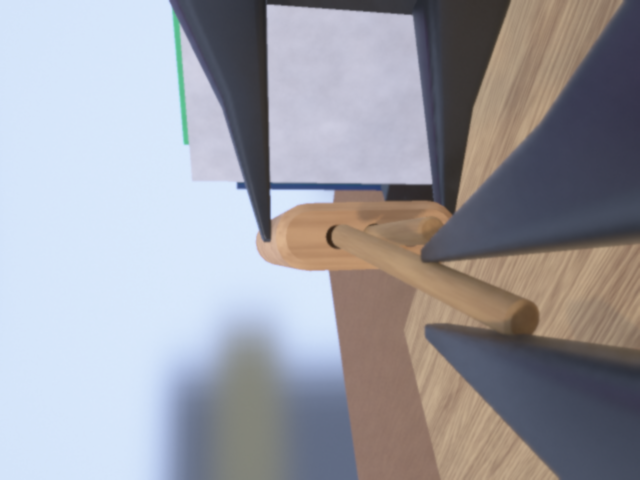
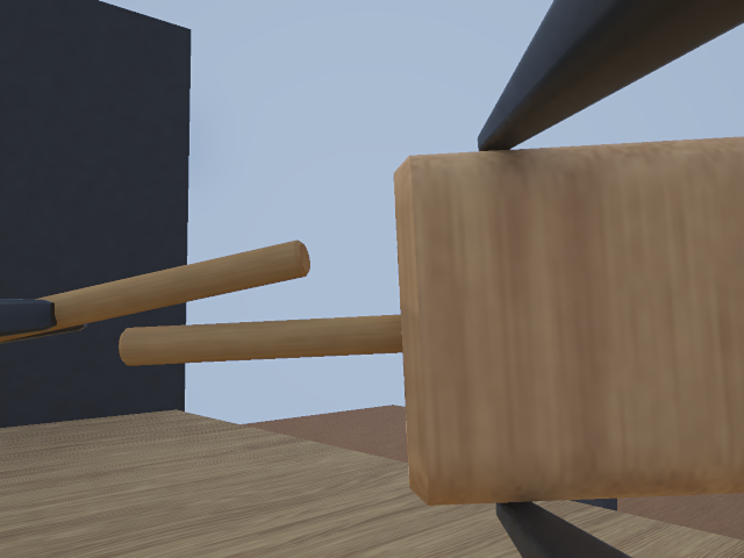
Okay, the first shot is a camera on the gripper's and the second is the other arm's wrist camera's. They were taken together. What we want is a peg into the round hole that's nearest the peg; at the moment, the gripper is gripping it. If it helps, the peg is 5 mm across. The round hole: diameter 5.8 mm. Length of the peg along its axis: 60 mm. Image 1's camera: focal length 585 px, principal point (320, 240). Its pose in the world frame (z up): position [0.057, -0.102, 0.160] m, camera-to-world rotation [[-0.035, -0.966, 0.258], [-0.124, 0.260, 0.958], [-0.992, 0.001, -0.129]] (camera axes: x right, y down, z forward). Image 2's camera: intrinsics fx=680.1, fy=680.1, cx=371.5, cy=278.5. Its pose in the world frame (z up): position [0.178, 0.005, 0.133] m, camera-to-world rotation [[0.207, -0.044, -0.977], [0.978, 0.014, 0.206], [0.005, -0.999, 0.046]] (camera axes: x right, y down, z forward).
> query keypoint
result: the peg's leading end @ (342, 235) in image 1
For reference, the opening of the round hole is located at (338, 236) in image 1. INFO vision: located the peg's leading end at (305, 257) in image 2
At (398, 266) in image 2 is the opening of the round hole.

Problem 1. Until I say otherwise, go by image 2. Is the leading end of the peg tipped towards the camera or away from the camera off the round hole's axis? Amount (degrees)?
towards, 11°

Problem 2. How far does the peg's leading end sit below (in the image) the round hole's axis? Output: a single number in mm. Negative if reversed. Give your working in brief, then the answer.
Leading end at (305, 257), round hole at (398, 266)
Gap along the axis ≈ 12.1 mm
Pushed straight in, it lands at (397, 252)
Its miss has a component of 13.4 px up in the image
Scale that way ≈ 7.67 px/mm
Offset = 13.4 / 7.67 = 1.7 mm
Answer: -1.7

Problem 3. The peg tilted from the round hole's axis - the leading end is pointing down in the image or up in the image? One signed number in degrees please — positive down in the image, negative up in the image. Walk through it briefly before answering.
Leading end at (305, 257)
30 mm back along its center line: (105, 301)
If it were straight, that would be at (79, 269)
The difference has a component of 33.9 px down in the image
At about 7.32 px/mm, that's 33.9 / 7.32 = 4.6 mm
Its rear end leans asin(4.6 / 30) = 9° that way, so its leading end points up in the image
Answer: -9

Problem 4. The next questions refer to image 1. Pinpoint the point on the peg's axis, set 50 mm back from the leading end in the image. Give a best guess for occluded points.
(476, 299)

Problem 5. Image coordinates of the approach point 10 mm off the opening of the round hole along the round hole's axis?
(347, 235)

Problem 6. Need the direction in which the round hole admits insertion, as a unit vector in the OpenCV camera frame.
[-0.18, 0.02, 0.98]

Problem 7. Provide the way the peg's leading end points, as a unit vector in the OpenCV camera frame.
[-0.32, -0.17, 0.93]

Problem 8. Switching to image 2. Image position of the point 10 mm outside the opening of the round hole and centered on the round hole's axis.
(321, 270)

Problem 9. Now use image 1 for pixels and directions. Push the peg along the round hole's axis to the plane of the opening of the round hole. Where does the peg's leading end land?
(330, 237)

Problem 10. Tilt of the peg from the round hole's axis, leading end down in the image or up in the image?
up

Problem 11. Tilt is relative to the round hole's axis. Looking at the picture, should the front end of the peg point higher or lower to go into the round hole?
lower
